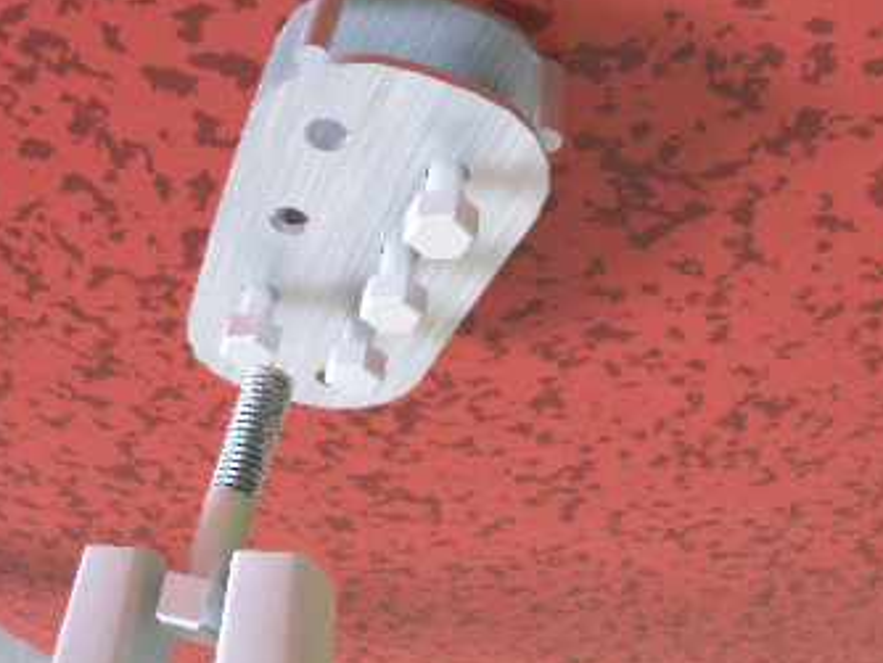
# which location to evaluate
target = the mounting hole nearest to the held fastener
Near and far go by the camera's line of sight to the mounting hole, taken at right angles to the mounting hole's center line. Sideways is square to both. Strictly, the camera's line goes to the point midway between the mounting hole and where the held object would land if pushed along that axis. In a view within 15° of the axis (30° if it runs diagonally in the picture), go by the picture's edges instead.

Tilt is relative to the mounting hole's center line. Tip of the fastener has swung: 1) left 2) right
2

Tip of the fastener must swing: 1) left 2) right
1

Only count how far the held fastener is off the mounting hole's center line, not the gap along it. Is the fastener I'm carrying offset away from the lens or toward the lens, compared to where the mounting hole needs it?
It's offset toward the lens.

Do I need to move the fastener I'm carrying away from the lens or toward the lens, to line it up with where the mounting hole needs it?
I need to move it away from the lens.

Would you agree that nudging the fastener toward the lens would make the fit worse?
Yes

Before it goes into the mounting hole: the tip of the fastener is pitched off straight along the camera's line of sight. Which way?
Toward the lens

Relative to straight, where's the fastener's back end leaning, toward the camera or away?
It's leaning away from the camera.

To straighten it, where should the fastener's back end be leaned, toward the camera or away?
It should be leaned toward the camera.
